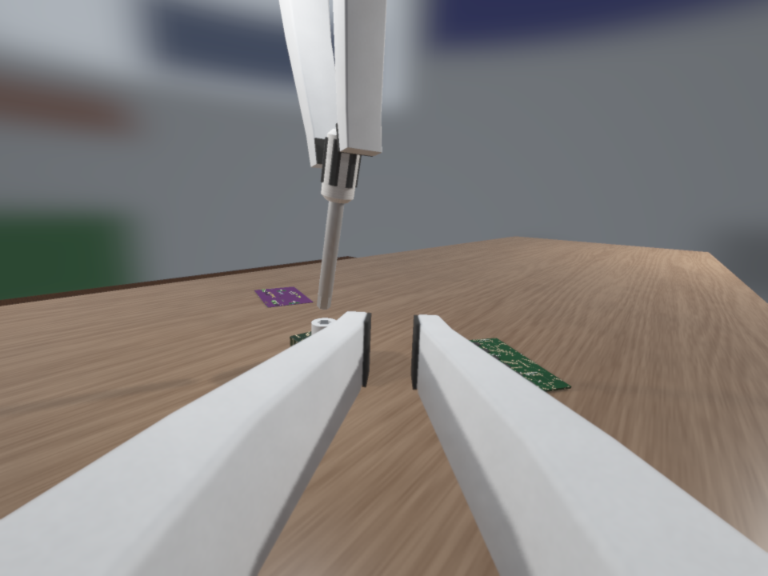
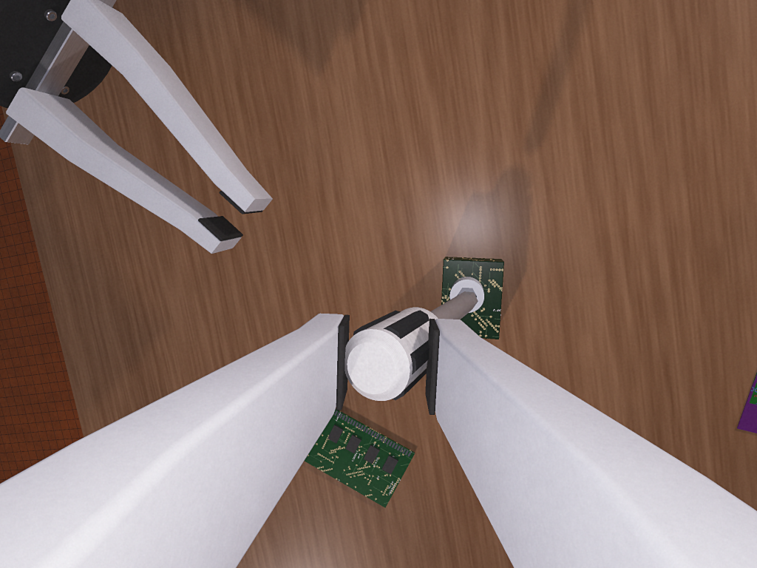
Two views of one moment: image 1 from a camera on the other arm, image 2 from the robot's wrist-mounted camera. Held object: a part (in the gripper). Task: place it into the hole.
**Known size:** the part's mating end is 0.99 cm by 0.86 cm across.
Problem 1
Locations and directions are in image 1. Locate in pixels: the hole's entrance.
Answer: (324, 322)
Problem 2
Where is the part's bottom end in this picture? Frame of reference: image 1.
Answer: (323, 307)
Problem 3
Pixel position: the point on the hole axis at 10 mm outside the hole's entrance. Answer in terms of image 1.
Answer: (324, 308)
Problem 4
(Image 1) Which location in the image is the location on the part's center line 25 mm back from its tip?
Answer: (327, 275)
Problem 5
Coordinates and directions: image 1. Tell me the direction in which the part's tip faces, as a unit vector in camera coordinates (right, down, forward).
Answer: [-0.18, 0.90, 0.39]
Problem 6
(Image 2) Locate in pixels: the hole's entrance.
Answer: (466, 296)
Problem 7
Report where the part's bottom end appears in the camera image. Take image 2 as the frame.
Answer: (468, 299)
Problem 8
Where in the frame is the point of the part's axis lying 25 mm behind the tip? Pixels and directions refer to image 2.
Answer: (456, 308)
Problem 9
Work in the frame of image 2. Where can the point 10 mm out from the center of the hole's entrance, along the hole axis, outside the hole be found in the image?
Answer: (466, 299)
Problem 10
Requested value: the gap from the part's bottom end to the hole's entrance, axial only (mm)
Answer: 11 mm
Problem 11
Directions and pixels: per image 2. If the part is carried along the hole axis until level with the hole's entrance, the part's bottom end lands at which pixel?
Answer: (468, 296)
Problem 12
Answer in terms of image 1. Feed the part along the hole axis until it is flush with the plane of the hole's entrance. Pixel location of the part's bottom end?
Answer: (323, 321)
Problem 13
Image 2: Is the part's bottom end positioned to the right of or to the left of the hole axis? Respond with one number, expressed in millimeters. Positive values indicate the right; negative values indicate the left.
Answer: 1
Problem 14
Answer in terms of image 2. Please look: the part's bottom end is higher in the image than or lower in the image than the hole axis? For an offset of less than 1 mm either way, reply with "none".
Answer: none
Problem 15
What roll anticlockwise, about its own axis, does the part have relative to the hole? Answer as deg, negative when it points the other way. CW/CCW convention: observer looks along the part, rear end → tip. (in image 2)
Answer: -0.7
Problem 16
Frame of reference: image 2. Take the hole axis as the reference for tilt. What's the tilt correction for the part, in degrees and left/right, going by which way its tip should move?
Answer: 12.7° left
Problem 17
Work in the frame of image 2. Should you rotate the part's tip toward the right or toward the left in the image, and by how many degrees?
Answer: Toward the left, 12.7°
